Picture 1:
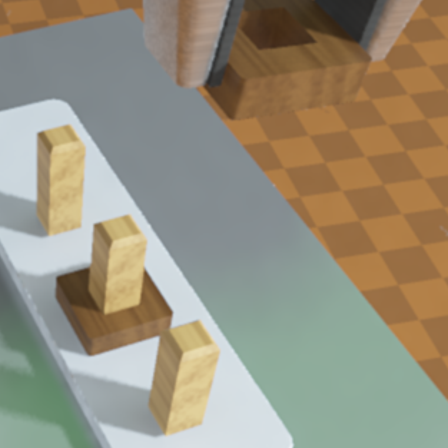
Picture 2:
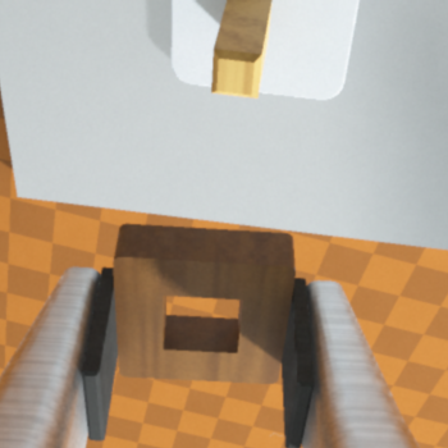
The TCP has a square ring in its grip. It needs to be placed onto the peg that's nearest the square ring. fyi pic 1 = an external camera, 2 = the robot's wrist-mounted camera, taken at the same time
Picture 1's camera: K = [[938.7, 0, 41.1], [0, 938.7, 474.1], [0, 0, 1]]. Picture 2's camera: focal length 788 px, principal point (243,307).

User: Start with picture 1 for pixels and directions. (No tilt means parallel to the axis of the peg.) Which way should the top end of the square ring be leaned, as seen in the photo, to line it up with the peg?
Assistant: Left
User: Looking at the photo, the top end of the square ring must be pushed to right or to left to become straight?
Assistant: left
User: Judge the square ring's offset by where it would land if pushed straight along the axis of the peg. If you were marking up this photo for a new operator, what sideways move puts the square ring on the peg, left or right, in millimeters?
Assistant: Left, 2.2 mm
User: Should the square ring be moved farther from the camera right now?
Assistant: No
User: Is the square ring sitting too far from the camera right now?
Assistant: Yes
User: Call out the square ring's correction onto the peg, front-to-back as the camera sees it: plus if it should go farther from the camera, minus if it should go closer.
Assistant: -1.6 mm
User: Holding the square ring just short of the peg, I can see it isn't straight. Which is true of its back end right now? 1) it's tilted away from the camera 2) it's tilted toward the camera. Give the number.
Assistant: 1
